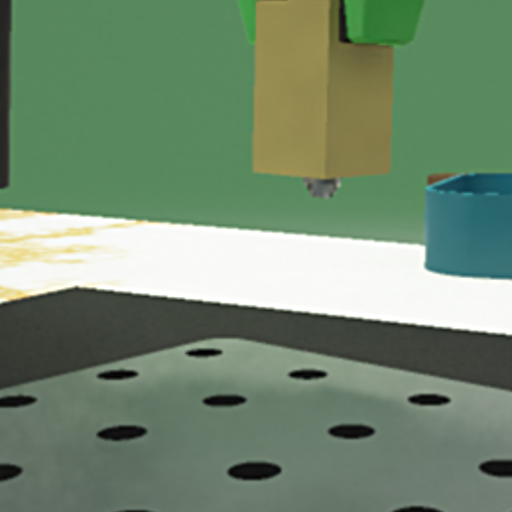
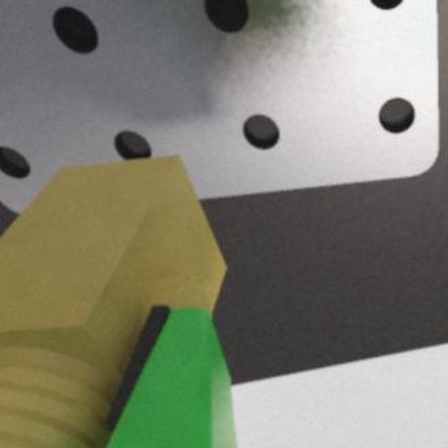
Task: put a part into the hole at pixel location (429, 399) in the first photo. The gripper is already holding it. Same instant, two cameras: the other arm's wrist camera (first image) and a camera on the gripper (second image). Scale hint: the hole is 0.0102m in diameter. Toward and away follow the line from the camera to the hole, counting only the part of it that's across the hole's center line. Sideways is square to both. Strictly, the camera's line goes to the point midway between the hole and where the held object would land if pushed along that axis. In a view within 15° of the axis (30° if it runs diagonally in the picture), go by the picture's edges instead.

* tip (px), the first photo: [322, 196]
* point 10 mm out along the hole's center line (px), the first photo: [429, 357]
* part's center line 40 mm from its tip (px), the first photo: [326, 29]
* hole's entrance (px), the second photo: [133, 148]
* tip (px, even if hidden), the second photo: [159, 204]
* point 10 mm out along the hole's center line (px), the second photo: [121, 166]
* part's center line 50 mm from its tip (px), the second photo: [42, 419]
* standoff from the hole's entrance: 46.9 mm
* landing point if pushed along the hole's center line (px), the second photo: [209, 104]
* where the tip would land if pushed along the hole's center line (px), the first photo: [319, 389]
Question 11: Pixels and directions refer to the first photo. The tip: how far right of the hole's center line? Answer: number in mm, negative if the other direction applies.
-26.3
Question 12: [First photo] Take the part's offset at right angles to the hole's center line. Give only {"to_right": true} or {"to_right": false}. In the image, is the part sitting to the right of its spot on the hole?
{"to_right": false}
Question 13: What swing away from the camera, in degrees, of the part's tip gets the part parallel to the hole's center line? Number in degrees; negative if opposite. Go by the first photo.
-1
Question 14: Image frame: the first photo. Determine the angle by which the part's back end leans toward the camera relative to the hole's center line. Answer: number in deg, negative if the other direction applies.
1
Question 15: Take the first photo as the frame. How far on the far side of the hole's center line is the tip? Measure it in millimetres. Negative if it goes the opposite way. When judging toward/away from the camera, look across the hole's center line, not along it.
7.9
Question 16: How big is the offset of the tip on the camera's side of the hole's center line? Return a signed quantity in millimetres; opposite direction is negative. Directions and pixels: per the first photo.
-7.9
